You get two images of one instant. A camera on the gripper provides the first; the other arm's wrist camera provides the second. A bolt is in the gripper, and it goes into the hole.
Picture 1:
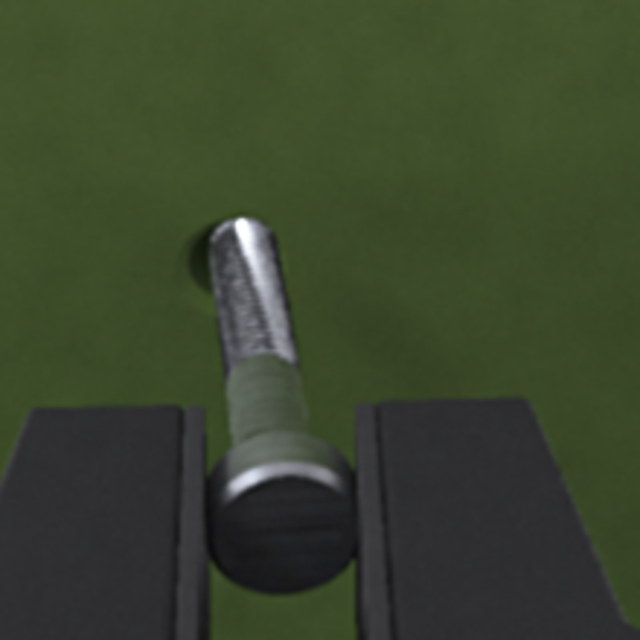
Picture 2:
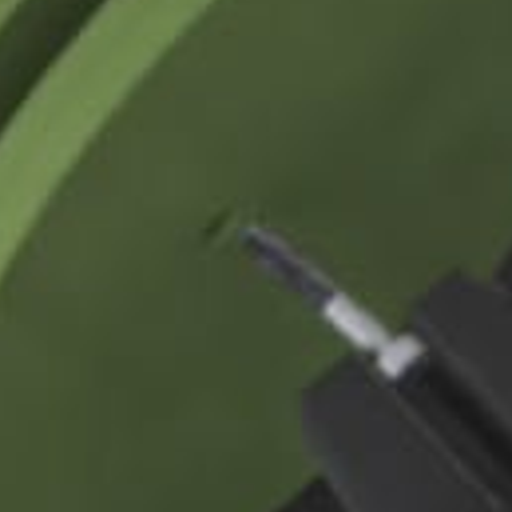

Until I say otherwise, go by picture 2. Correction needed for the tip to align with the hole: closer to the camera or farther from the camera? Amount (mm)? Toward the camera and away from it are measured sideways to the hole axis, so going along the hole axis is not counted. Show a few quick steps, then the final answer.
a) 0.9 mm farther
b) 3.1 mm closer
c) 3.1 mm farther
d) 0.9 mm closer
Picture 2: tip at [251, 232], hole at [221, 227]
Picture 1: tip at [243, 247], hole at [230, 269]
Let g be the gap along the axis, d the offset away from picture 2's camera, and s the offset downward in picture 2
s ≈ -1.4 mm
In picture 2 it looks 2.4 mm out along the axis: 0.91 g + 0.42 d = 2.4
In picture 1 it looks -0.8 mm out along the axis: 0.51 g + 0.84 d + 0.19 s = -0.8
Solving: g = 4.1 mm, d = -3.1 mm
So: c
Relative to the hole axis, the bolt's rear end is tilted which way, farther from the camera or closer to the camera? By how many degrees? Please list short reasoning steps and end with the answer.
If it were straight, the bolt would be seen about 66° from end-on
It's seen about 66° from end-on
Its rear end leans 66 - 66 = 0°
So: 0°
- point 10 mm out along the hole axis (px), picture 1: [249, 393]
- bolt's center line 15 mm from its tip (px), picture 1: [273, 452]
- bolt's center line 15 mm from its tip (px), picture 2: [370, 337]
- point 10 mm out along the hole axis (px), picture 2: [298, 294]
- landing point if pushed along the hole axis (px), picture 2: [220, 206]
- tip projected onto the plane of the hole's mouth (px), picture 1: [236, 201]
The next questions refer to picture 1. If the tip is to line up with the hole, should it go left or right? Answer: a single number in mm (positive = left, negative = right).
0.7
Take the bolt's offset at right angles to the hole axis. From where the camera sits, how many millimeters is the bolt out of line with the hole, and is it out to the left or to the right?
0.7 mm, to the right
